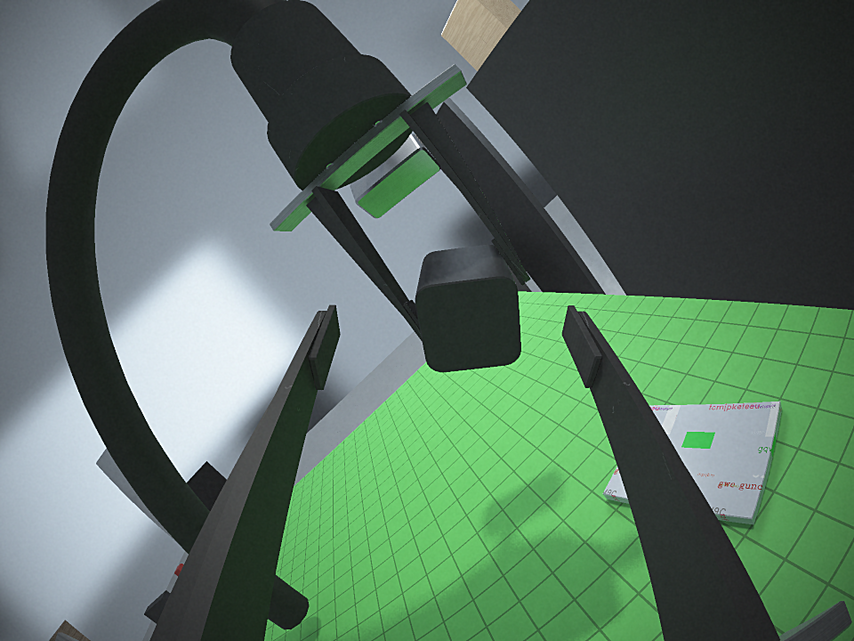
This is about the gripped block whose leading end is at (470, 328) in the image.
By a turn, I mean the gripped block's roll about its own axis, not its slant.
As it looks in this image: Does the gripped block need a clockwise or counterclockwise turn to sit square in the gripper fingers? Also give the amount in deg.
counterclockwise, 30°
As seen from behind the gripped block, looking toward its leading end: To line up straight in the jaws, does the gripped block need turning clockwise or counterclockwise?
clockwise
